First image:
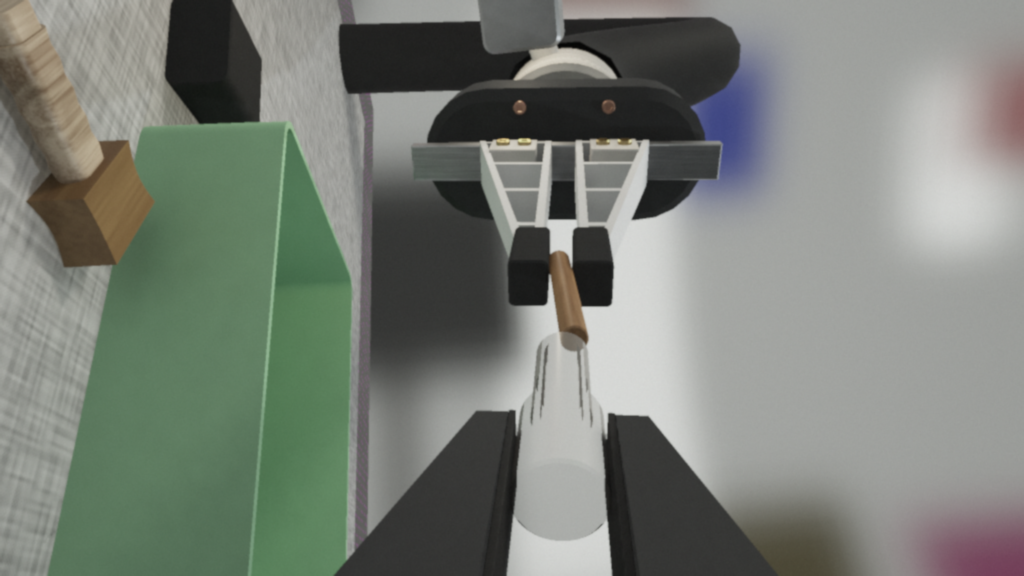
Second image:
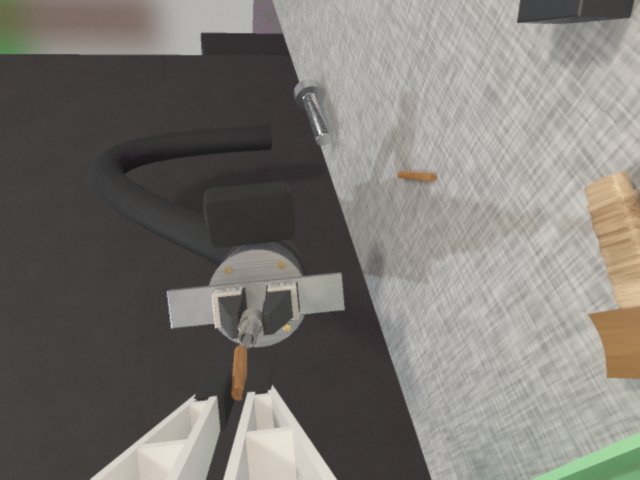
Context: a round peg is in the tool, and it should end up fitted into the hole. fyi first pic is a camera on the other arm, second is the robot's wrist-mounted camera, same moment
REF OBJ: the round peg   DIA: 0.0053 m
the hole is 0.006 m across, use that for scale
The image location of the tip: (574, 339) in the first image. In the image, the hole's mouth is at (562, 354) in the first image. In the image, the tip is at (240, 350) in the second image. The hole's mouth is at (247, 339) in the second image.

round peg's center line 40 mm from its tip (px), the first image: (559, 265)
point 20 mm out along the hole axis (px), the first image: (563, 306)
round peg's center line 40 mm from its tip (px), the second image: (239, 388)
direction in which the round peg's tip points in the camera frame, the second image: [-0.16, -0.08, 0.98]
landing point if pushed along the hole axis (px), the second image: (242, 343)
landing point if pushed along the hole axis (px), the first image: (575, 364)
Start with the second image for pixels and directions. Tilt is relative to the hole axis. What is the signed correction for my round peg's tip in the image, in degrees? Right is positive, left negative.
4°
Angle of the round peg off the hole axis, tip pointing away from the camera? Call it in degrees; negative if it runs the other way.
2
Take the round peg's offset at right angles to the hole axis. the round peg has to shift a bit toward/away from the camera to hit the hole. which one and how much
toward, 2.5 mm
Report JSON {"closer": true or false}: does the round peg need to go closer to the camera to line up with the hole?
{"closer": true}
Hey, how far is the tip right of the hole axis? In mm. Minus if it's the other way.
-1.4
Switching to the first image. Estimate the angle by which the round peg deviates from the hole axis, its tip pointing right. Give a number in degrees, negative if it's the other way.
4
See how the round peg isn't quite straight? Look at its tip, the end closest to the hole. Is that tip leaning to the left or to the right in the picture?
Right
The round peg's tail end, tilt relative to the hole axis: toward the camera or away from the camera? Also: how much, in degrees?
0 degrees
